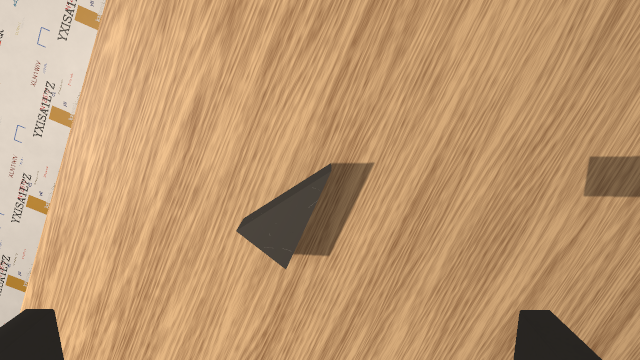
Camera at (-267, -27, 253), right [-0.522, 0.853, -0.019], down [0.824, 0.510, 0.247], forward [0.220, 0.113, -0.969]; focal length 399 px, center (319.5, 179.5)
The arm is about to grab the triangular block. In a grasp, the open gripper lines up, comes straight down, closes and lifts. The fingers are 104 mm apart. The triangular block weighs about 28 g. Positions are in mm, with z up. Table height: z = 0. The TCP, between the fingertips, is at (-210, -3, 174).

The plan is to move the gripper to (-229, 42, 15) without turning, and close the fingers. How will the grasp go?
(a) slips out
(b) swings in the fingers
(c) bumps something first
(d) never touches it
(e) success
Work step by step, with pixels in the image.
Open fingertips: (306, 191) and (475, 191)
Their height above the table: 15 mm
Way in: a finger hits the triangular block at (295, 212).
Answer: c

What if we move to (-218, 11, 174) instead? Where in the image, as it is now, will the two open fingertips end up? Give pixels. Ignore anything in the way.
(129, 353) and (584, 355)

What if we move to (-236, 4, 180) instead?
(126, 291) and (636, 291)
